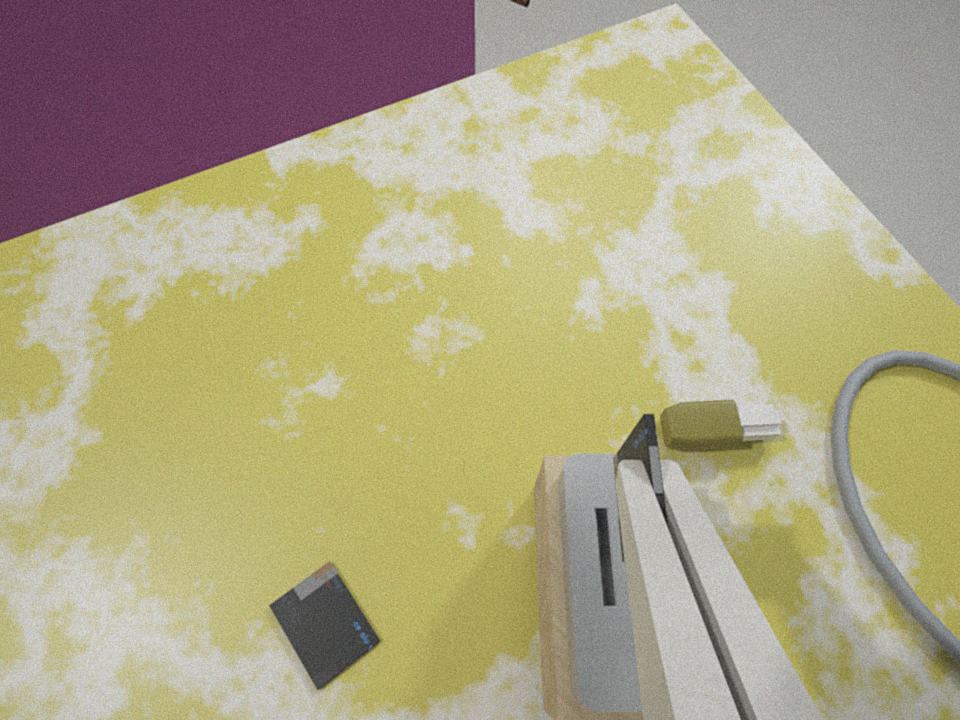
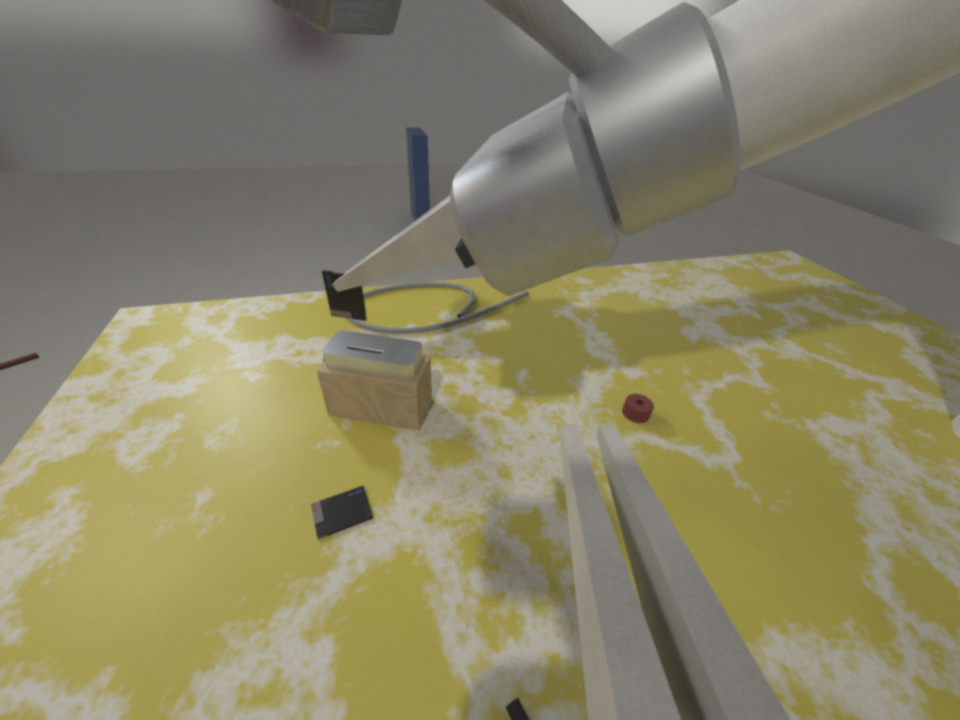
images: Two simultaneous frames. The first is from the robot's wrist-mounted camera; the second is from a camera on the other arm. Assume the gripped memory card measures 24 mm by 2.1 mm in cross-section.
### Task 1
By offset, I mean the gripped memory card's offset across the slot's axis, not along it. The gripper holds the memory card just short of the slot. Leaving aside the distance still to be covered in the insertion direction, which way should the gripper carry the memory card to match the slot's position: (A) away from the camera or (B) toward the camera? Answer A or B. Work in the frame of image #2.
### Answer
B
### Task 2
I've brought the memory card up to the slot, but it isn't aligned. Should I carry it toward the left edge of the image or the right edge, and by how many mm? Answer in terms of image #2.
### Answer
The right edge, 6 mm
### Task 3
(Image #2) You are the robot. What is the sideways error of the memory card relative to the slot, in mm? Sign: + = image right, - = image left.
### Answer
-6 mm
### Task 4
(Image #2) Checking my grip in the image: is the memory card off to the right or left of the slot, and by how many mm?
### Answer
Left, 6 mm
